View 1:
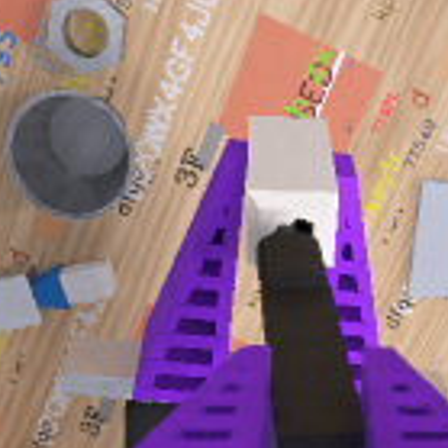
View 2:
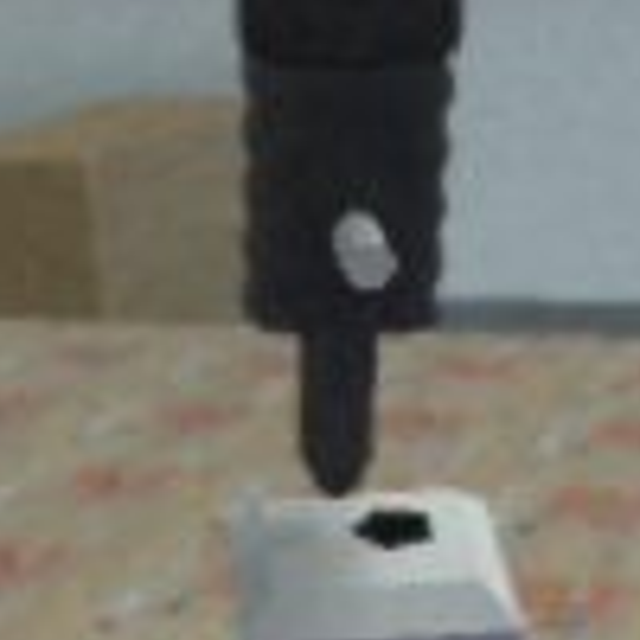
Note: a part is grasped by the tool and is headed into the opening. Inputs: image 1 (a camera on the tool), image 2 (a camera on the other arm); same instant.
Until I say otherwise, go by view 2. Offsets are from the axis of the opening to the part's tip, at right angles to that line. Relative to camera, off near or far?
Far
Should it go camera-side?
Yes.
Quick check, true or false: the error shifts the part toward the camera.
False
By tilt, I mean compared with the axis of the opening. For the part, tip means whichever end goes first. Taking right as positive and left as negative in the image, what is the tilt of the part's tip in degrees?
-3°
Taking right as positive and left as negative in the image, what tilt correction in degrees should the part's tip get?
3°
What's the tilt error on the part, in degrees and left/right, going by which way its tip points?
3° left
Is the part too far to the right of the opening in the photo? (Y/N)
N
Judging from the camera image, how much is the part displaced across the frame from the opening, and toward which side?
4 mm toward the left
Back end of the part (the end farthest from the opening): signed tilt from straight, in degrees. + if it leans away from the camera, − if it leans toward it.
3°
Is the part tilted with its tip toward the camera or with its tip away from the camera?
It's tilted 3° with its tip toward the camera.
